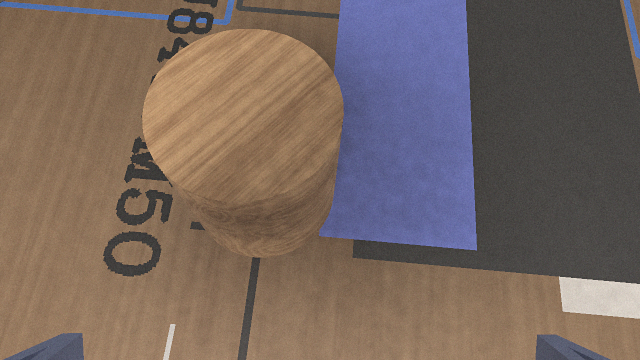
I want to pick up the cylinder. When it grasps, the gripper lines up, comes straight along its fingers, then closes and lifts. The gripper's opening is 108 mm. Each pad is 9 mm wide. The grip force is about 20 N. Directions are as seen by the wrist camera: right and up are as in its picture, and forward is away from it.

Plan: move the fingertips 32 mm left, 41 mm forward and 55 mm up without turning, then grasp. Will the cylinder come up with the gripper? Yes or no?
Yes

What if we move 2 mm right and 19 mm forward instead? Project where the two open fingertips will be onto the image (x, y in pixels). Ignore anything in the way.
(124, 323) and (509, 324)

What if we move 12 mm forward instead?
(106, 333) and (514, 334)

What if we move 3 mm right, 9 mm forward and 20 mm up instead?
(112, 260) and (531, 262)
